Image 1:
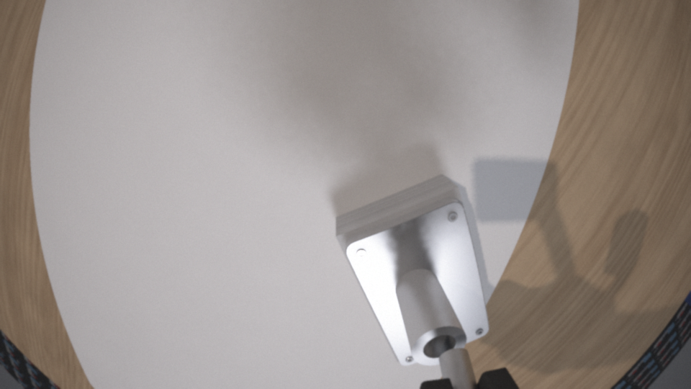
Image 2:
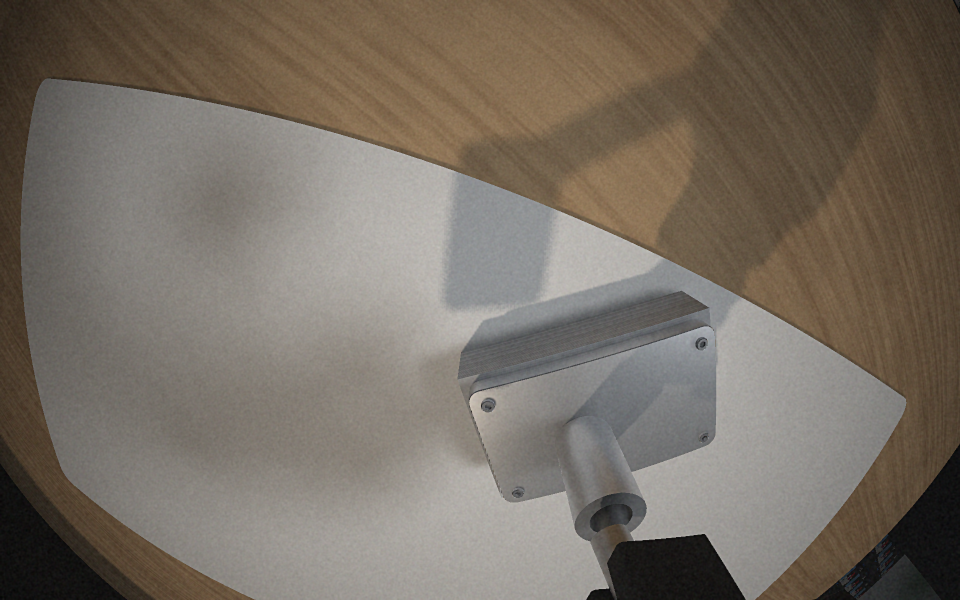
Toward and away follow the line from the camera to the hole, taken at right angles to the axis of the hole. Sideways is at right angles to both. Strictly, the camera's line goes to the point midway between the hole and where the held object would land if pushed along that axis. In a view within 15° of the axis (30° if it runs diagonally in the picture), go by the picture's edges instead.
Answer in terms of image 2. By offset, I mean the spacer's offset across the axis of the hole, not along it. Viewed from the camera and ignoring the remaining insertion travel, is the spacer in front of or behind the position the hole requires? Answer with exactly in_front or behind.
in_front
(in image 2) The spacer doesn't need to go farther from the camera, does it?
Yes, it does.
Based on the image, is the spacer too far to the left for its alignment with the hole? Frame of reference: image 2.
Yes
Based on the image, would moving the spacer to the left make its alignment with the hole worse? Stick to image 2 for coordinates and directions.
Yes
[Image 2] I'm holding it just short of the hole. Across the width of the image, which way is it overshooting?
To the left.
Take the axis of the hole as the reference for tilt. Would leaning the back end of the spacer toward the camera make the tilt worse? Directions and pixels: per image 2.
No
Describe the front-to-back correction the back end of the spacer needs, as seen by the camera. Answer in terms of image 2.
Leaning toward the camera
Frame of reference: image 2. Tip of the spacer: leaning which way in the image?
Left
